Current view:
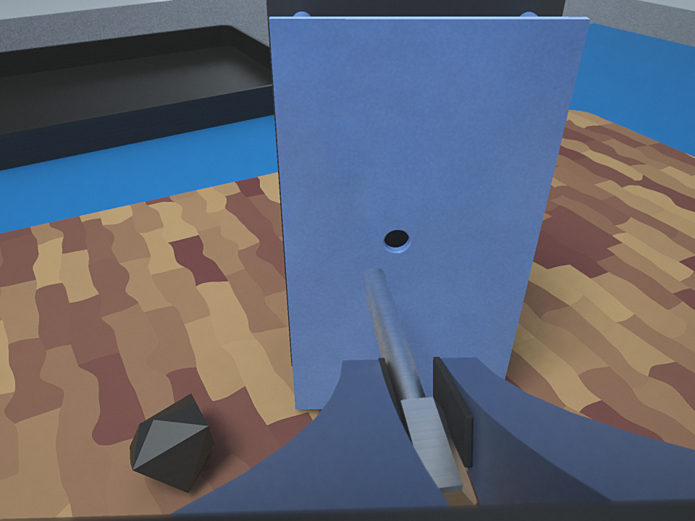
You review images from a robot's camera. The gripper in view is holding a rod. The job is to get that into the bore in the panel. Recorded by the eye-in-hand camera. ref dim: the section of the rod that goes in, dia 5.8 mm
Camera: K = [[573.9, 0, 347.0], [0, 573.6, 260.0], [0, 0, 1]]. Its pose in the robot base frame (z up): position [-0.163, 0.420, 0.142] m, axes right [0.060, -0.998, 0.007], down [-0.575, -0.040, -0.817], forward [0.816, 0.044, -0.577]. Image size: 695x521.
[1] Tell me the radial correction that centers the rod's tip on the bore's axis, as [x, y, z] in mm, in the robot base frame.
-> [0.6, -6.5, 2.8]
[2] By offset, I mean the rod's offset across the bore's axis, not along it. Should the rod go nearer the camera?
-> Yes
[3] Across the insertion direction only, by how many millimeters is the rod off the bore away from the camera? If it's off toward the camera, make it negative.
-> +2 mm
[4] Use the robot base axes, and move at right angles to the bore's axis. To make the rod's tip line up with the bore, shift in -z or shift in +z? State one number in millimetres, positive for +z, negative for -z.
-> 3
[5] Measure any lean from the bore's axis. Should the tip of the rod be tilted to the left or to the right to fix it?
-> The tip should be tilted to the right.
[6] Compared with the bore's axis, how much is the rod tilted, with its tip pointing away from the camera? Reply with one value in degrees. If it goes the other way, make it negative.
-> 0
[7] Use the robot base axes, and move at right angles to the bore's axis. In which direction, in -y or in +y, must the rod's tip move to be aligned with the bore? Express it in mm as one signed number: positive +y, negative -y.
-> -7
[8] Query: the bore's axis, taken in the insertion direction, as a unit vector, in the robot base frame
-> [1.00, 0.09, 0.00]
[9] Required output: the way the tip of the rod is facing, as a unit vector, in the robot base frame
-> [0.98, 0.20, -0.02]
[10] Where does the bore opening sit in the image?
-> (397,241)
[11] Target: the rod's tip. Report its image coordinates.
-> (373,276)
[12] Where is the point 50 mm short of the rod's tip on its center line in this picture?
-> (425,454)
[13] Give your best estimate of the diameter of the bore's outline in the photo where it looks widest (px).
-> 25 px
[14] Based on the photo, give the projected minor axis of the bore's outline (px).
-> 21 px
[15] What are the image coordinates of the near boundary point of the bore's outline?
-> (395,231)
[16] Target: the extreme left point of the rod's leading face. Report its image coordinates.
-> (362,278)
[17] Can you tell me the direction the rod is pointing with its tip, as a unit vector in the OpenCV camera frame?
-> [-0.14, -0.56, 0.82]
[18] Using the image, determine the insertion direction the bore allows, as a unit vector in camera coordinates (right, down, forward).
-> [-0.03, -0.58, 0.82]
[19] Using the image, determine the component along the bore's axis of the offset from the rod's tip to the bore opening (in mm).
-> 11 mm
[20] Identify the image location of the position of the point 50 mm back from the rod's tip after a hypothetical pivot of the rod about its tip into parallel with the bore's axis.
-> (393,459)
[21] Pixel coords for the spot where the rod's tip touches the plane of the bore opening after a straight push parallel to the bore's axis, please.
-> (370,251)
